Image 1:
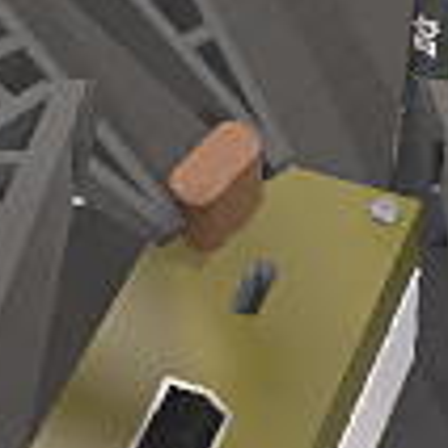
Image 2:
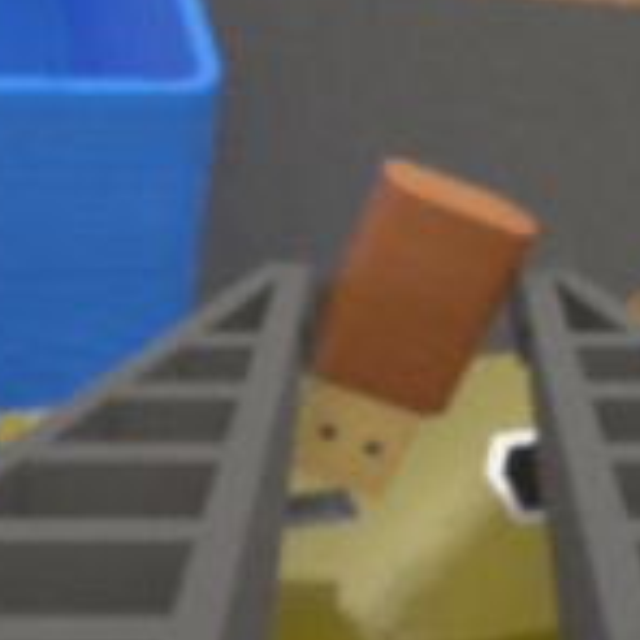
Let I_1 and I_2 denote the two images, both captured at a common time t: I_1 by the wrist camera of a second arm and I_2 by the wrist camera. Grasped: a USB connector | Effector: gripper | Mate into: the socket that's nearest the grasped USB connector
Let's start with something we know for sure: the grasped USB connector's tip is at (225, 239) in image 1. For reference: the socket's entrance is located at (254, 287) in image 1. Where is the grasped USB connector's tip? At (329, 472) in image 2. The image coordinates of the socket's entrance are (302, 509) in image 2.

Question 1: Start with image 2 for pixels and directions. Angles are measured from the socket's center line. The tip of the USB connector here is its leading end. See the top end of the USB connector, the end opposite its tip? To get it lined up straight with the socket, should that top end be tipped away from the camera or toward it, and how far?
Toward the camera, 14 degrees.
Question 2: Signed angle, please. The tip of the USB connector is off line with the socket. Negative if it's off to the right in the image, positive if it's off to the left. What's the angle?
13°
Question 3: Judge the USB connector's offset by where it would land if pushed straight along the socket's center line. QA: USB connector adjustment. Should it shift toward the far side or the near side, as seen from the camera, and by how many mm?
Far side, 5 mm
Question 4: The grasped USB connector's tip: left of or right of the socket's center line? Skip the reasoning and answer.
Right
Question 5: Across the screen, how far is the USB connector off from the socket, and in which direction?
2 mm to the right
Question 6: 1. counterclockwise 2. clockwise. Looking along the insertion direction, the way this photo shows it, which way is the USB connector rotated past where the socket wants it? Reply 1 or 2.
2
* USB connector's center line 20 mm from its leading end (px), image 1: (219, 197)
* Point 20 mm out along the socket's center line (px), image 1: (252, 218)
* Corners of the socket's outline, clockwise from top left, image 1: (254, 260), (279, 267), (254, 316), (229, 308)
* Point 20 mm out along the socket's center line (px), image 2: (327, 378)
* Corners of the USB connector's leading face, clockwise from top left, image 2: (278, 444), (378, 478), (381, 500), (278, 465)
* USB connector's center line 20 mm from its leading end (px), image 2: (402, 320)
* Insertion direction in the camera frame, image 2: [-0.17, 0.79, 0.58]
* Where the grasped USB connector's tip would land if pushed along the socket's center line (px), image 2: (315, 545)
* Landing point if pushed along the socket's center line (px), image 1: (227, 277)
